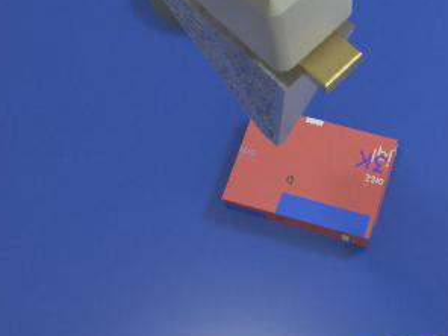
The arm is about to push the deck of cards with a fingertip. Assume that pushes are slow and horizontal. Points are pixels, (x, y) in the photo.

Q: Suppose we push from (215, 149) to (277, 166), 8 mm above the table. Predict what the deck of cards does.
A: It slides along with almost no turn.
